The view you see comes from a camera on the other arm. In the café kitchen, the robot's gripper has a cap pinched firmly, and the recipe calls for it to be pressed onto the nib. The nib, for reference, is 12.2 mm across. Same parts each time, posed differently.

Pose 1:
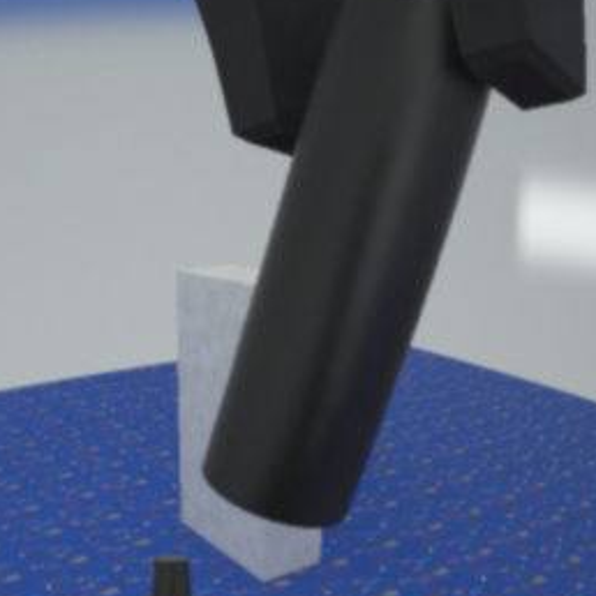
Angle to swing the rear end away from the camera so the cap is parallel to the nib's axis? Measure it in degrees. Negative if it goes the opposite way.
18

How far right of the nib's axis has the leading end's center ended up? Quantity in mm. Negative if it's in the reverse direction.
11
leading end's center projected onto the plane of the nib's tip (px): [273, 558]

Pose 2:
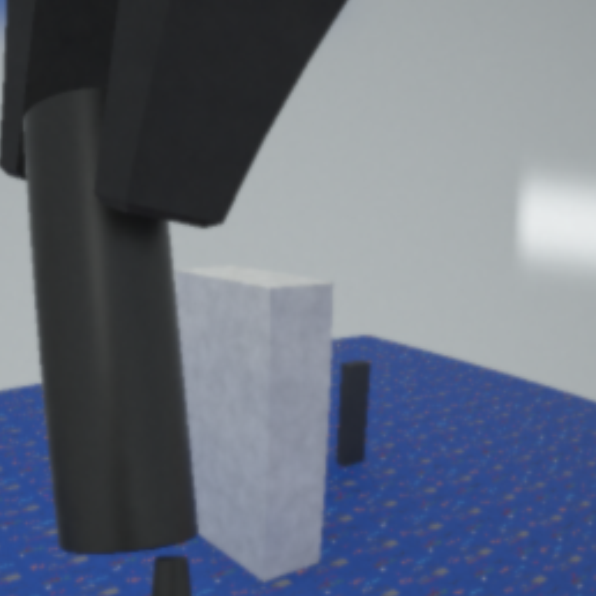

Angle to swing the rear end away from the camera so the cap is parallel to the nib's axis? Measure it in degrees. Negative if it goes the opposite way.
-1

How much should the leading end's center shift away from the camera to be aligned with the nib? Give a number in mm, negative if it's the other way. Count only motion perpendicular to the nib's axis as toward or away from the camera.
-6

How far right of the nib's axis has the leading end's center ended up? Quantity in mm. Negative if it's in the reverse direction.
-5
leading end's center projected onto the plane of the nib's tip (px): [128, 548]

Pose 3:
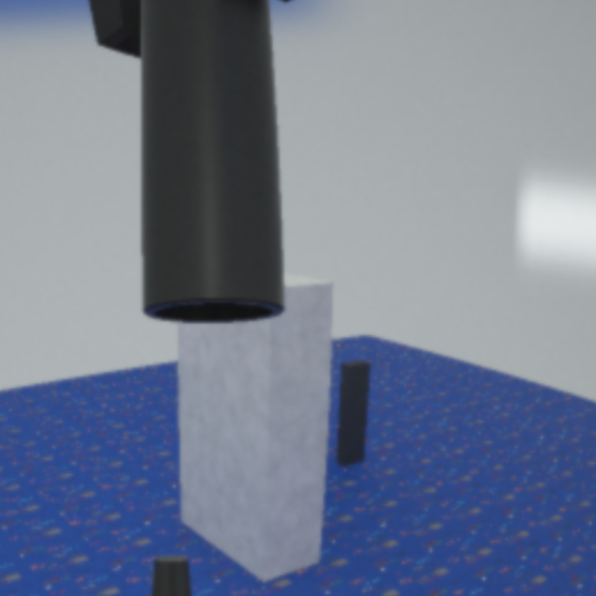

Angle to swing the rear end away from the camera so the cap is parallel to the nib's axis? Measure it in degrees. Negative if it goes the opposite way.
-1

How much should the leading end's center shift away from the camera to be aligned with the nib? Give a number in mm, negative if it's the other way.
-6

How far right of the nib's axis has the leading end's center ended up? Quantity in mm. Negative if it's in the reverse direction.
5
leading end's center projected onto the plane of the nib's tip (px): [214, 548]

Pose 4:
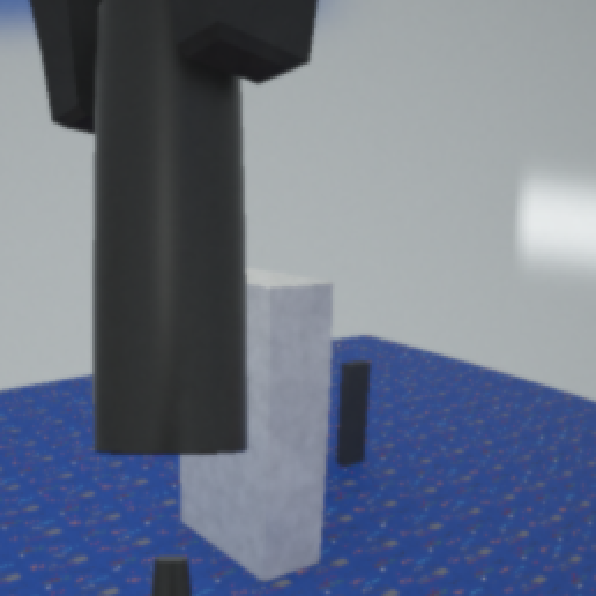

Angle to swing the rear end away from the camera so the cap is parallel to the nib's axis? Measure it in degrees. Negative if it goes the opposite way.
0

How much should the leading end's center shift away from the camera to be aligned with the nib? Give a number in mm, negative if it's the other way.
0

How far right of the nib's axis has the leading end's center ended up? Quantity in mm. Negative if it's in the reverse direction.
0
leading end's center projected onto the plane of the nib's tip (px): [171, 558]

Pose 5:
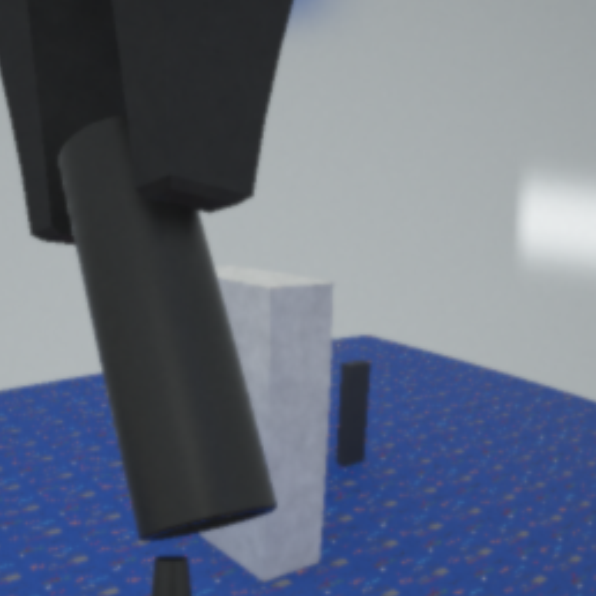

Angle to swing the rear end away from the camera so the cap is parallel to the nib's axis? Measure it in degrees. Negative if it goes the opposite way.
-14

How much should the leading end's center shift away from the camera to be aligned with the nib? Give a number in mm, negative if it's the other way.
-5

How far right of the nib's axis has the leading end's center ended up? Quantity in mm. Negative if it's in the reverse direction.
4
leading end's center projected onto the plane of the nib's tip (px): [208, 548]

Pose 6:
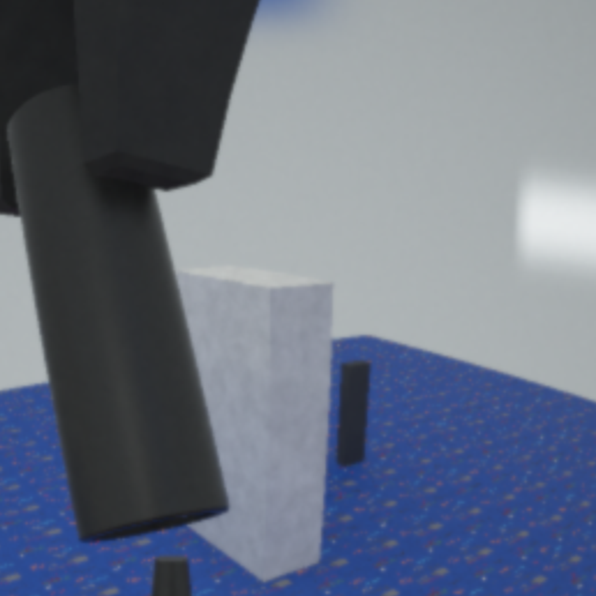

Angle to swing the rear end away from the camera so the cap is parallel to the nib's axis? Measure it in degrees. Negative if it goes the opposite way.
-13

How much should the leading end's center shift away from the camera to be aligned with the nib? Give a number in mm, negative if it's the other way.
1

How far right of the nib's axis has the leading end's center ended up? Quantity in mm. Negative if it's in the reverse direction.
-2
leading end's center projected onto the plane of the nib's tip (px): [155, 560]

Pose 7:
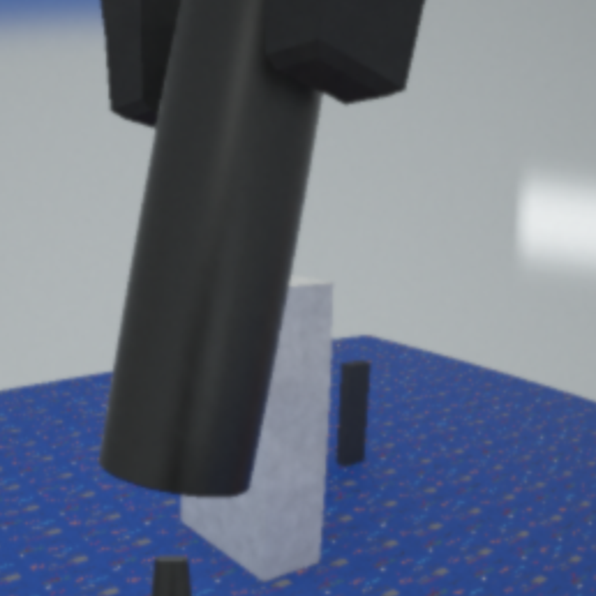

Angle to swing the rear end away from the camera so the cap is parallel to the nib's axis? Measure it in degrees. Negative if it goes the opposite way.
9

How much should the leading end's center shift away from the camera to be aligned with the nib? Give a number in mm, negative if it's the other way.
0

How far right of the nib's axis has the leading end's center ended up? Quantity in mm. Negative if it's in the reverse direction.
0
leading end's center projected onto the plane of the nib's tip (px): [174, 558]

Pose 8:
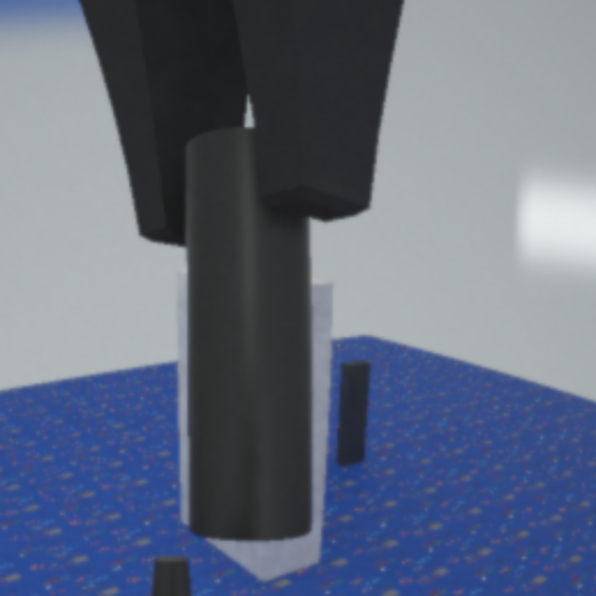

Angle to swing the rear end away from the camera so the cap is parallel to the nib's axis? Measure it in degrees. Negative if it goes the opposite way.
0

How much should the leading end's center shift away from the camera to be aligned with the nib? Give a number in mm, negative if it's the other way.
-17

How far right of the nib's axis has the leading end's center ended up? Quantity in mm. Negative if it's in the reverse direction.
9
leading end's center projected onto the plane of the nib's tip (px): [250, 532]
